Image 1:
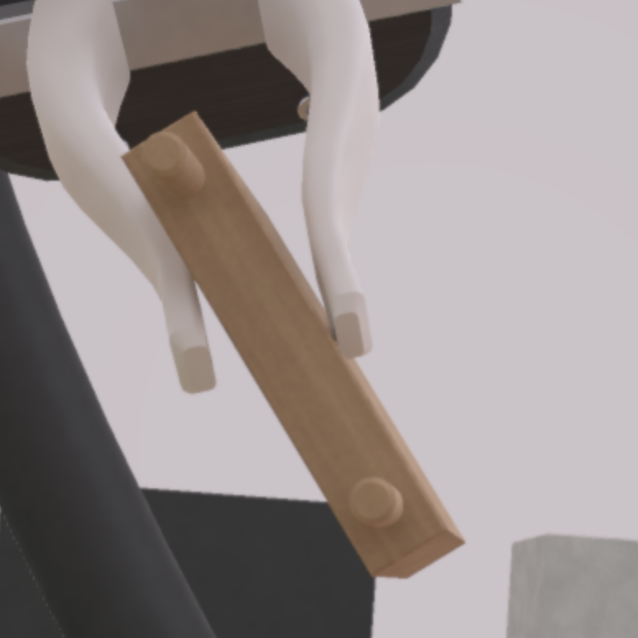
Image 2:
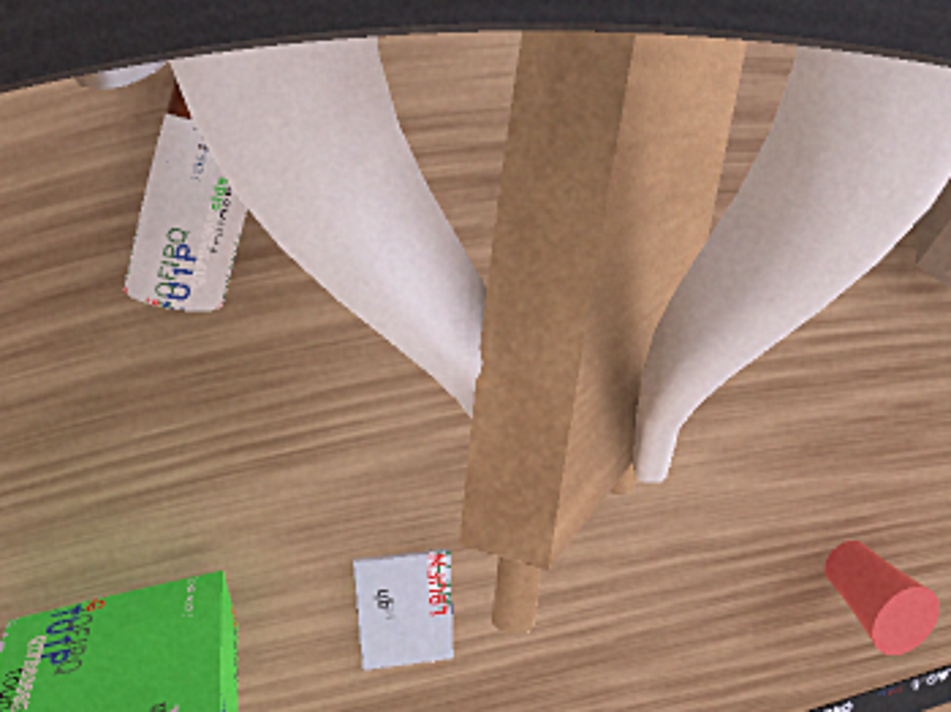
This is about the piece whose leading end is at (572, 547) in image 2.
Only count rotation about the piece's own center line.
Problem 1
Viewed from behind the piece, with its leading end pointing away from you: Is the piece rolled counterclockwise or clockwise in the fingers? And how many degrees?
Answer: clockwise, 18°
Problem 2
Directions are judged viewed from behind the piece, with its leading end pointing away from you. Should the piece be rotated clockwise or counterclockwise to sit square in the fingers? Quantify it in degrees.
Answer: counterclockwise, 18°
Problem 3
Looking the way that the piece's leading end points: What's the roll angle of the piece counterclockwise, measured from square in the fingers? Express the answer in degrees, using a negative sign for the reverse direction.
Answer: -18
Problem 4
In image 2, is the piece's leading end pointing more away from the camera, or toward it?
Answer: away
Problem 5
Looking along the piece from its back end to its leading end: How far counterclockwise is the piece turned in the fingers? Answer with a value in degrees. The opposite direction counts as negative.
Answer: -18
